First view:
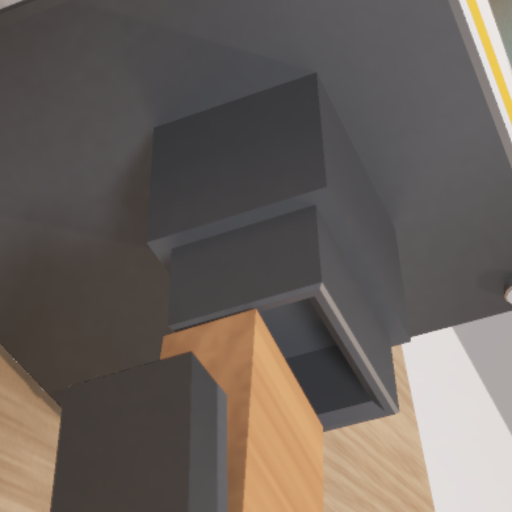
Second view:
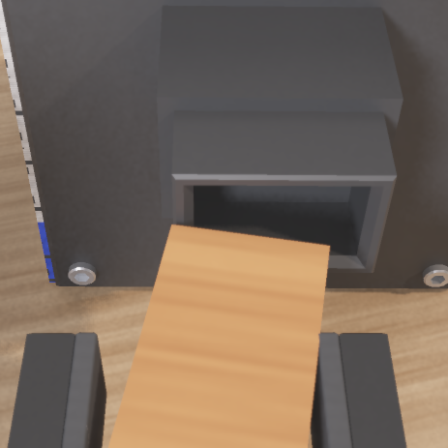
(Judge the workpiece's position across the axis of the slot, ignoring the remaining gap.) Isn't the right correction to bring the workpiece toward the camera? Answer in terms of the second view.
Yes
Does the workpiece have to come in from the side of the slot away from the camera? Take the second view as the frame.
Yes
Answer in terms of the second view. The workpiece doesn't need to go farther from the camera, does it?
No, it doesn't.
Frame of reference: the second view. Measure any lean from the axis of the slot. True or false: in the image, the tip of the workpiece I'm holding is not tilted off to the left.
True
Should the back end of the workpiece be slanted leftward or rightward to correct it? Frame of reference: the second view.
It should be slanted rightward.
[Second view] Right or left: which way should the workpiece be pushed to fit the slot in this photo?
It should be pushed to the right.
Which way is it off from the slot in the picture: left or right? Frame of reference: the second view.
Left
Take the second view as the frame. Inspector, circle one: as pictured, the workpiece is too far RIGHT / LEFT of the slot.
Left
